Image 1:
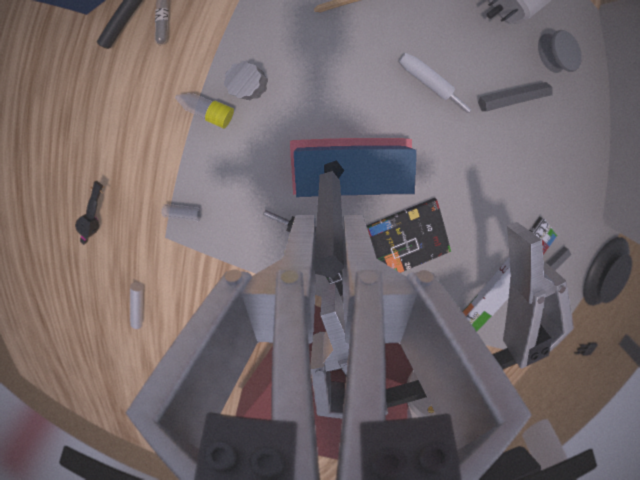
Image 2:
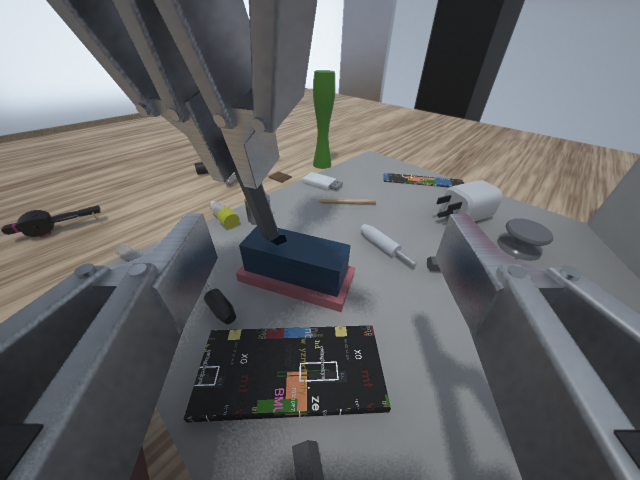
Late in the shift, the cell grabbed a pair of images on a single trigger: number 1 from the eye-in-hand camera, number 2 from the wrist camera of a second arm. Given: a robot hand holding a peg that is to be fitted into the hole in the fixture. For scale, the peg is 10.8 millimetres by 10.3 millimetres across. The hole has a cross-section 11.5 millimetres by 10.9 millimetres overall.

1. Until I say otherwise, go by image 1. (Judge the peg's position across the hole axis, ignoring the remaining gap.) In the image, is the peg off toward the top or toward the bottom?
Bottom

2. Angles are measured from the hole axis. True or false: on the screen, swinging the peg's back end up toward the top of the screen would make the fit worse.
False

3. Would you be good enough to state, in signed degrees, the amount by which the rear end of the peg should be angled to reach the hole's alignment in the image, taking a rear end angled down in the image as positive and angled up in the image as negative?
-15.1°

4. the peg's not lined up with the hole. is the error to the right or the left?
to the left

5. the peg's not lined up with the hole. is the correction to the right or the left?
to the right
